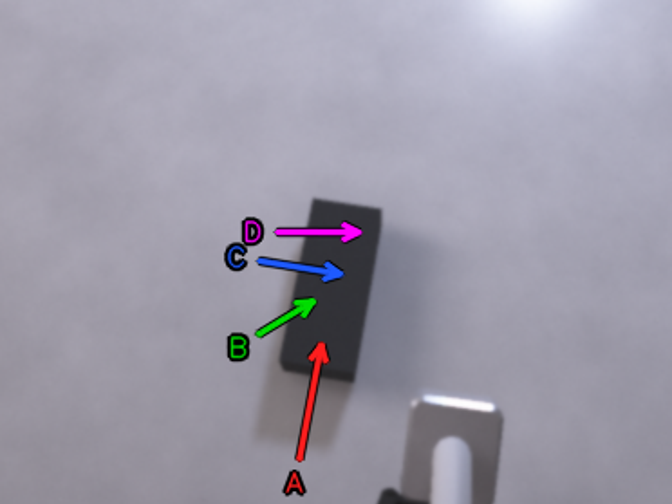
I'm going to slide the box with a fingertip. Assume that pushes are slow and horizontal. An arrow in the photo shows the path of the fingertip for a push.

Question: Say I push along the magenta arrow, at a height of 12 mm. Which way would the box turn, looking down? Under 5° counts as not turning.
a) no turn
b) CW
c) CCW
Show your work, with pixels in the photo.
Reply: The push goes from (277, 232) to (358, 232).
In the photo, it goes mostly right.
The center of mass is at (333, 288).
The push's line passes above the center of mass.
Pushing right, above the center of mass, turns it clockwise.
Answer: b
